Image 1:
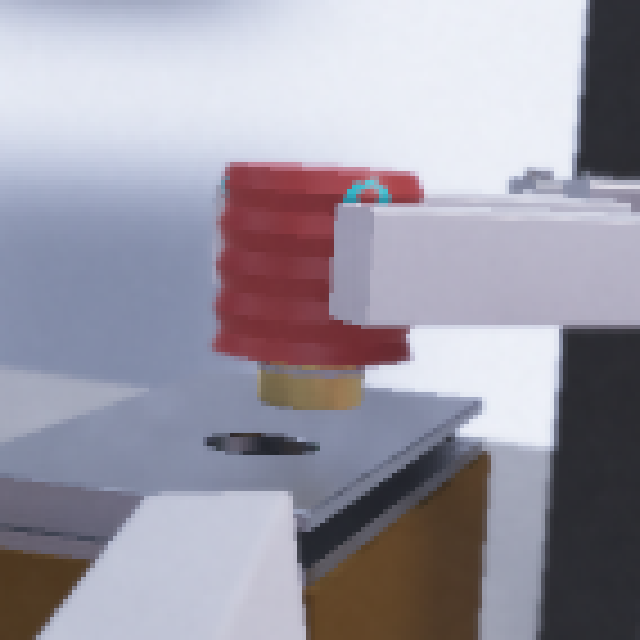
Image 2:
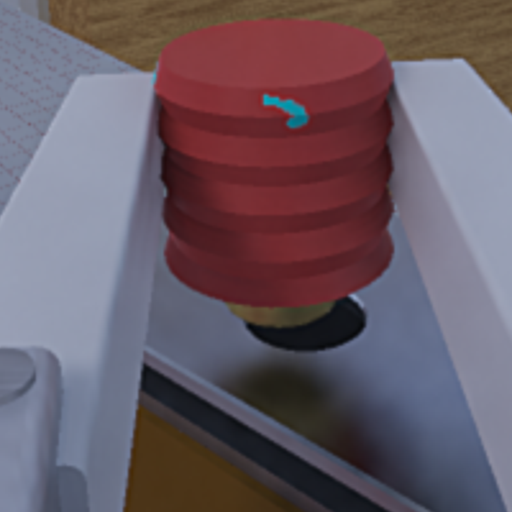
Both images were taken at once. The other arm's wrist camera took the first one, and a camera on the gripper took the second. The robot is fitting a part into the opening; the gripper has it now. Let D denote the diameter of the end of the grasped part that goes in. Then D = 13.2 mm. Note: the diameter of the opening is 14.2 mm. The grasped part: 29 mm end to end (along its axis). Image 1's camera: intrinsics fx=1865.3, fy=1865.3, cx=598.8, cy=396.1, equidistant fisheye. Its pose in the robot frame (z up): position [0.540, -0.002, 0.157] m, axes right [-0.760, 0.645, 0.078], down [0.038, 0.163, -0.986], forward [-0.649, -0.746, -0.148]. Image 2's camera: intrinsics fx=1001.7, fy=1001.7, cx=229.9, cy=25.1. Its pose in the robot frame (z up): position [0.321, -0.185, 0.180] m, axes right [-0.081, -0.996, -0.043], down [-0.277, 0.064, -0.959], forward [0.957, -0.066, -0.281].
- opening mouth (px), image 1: (261, 444)
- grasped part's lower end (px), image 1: (309, 401)
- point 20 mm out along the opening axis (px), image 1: (269, 284)
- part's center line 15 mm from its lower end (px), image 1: (316, 281)
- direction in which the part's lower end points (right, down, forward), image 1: [-0.08, 0.99, 0.15]
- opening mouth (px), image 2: (305, 314)
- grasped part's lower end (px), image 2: (280, 295)
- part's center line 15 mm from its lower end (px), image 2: (275, 172)
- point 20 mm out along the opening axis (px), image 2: (301, 159)
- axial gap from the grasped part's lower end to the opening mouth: 5.7 mm
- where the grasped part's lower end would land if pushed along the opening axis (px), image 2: (281, 339)
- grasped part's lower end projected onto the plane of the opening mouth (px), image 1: (307, 447)
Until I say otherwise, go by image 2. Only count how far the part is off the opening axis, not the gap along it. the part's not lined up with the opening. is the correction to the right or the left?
to the right
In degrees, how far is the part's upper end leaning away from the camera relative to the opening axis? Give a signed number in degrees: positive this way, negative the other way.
0
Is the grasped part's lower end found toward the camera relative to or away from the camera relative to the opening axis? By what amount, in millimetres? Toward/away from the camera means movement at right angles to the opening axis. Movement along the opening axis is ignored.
5.0 mm toward
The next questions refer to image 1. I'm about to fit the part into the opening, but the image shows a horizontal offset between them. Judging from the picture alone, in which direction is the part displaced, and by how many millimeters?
Right, 5.7 mm.
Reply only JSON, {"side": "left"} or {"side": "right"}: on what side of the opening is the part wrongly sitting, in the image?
{"side": "right"}
